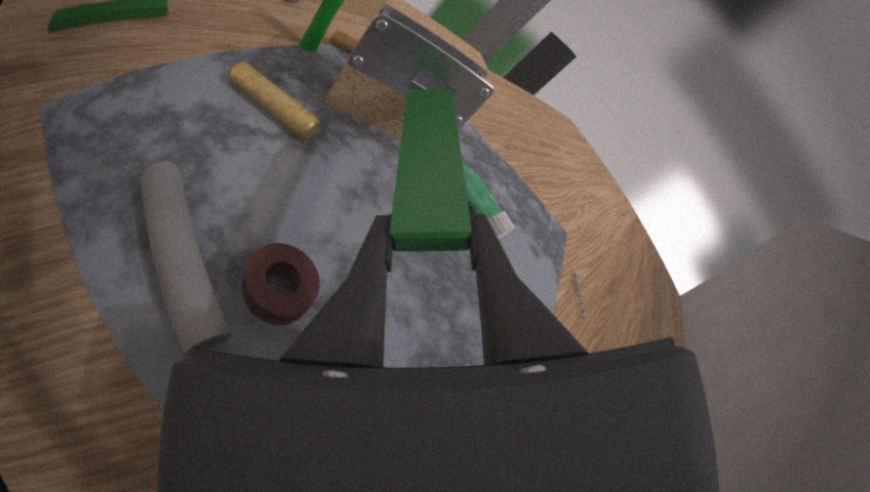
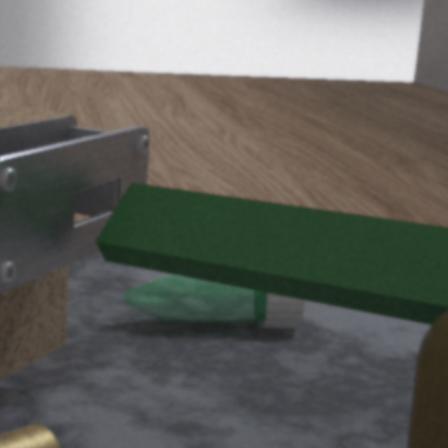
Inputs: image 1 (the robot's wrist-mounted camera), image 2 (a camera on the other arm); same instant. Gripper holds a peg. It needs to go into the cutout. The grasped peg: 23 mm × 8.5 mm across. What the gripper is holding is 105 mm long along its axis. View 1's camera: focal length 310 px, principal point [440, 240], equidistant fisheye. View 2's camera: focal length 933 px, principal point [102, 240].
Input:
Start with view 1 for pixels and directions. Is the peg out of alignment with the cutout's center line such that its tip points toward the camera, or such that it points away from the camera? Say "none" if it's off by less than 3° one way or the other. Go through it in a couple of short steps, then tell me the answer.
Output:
Tip at [429, 95]
50 mm back along its center line: [430, 142]
If it were straight, that would be at [430, 146]
The difference has a component of 4.1 px toward the camera
At about 1.94 px/mm, that's 4.1 / 1.94 = 2.1 mm
Its back end leans asin(2.1 / 50) = 2° that way, so its tip points away from the camera
Final answer: none
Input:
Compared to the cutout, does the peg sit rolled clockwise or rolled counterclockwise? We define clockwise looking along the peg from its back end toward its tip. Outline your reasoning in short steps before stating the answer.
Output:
Across its tip, its midline runs from [410, 95] to [448, 95]
Matched to the cutout, that would run from [414, 85] to [444, 105]
So it's rolled about 36° counterclockwise
Final answer: counterclockwise
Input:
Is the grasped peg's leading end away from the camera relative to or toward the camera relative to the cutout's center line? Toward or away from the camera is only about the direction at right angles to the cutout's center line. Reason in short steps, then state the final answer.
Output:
View 1: tip at [429, 95], cutout at [435, 85]
View 2: tip at [114, 220], cutout at [98, 201]
Let g be the gap along the axis, d the offset away from view 1's camera, and s the offset to the right in view 1
s ≈ -3.3 mm
In view 1 it looks 5.2 mm out along the axis: 0.41 g + 0.91 d + 0.02 s = 5.2
In view 2 it looks 5.6 mm out along the axis: 0.86 g + 0.41 d + 0.3 s = 5.6
Solving: g = 6.2 mm, d = 3.0 mm
Final answer: away
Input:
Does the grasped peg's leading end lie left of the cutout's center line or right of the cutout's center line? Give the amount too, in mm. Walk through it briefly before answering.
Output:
Tip at [429, 95], cutout at [435, 85]
Gap along the axis ≈ 6.3 mm
Pushed straight in, it lands at [429, 90]
Its miss has a component of 5.9 px left
Scale that way ≈ 1.79 px/mm
Offset = 5.9 / 1.79 = 3.3 mm
Final answer: left, 3.3 mm
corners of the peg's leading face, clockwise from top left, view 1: [410, 90], [448, 90], [448, 100], [411, 100]
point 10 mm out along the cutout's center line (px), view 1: [435, 93]
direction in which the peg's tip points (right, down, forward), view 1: [-0.03, -0.77, 0.64]
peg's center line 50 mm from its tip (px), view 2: [278, 248]
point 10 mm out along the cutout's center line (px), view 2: [128, 207]
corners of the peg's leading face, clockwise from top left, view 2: [127, 187], [133, 201], [101, 254], [94, 240]
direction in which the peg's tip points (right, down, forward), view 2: [-0.84, -0.15, 0.53]
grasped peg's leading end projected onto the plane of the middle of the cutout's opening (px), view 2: [96, 216]
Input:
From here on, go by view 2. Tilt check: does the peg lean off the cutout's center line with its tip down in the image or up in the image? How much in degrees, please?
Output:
down, 1°
